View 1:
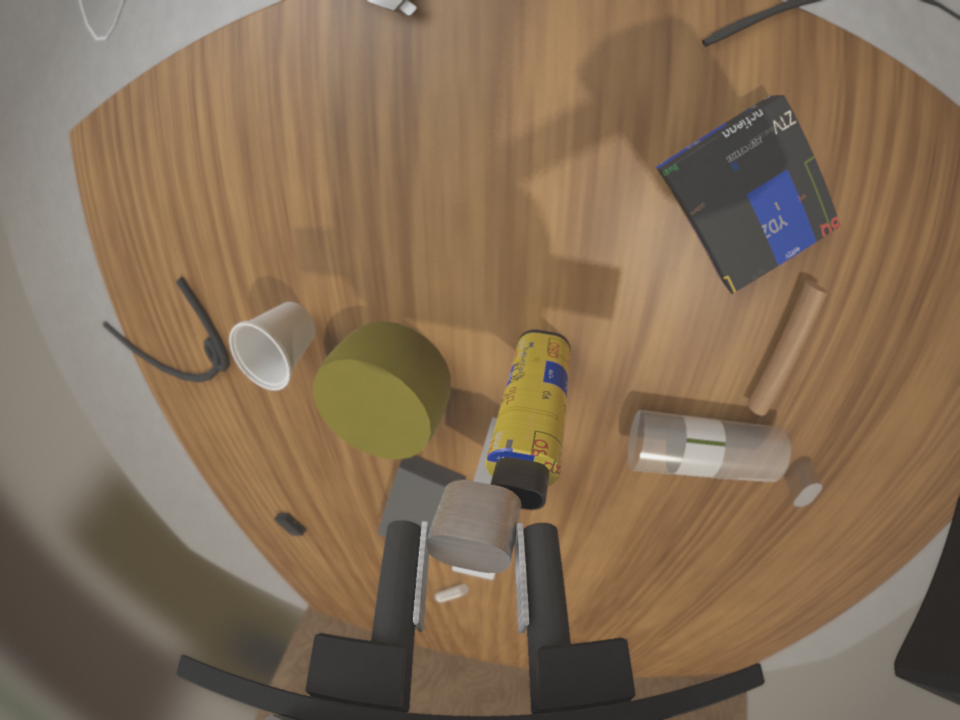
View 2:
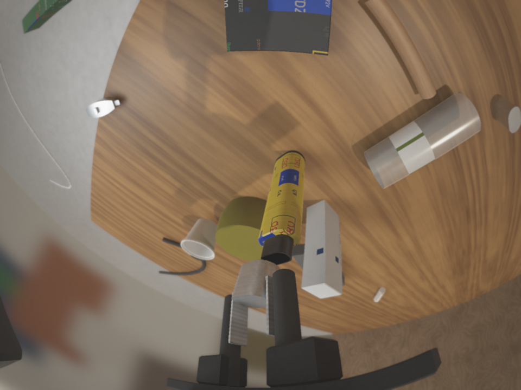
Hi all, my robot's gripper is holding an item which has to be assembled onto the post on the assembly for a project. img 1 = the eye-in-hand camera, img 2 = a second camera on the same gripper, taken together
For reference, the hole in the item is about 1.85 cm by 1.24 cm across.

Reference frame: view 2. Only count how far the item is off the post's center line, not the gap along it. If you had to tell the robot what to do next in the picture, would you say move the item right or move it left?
I'd say move it right.
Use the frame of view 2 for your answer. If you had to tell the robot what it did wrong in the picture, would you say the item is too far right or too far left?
I'd say it's too far left.
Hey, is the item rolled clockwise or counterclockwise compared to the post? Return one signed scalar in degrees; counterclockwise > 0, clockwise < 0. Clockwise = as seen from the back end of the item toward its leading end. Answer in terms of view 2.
+1
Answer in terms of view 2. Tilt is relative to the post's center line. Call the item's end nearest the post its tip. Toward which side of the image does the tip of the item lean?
Right
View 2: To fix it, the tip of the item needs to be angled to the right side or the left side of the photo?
It needs to be angled to the left side.
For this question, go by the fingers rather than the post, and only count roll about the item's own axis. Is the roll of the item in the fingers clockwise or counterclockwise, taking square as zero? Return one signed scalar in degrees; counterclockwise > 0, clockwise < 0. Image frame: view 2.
-1
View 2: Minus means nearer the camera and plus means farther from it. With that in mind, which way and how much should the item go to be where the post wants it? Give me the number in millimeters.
-6.4 mm
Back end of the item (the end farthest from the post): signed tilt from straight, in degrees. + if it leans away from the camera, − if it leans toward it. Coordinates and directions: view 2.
-2°
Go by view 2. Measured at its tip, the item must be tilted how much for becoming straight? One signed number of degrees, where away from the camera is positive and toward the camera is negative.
-2°
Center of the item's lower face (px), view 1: x=482, y=500
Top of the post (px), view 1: x=516, y=497
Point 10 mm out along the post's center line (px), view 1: x=510, y=526
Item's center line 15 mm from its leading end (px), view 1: x=470, y=544
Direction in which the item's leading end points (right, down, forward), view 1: [0.21, -0.51, 0.83]
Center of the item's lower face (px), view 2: x=260, y=268
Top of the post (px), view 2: x=275, y=259
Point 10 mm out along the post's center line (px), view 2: x=272, y=277
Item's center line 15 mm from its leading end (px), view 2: x=253, y=295
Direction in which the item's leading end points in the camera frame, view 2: [0.21, -0.66, 0.72]
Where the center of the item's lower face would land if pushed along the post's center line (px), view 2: x=261, y=262
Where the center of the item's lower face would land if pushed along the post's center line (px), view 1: x=485, y=490
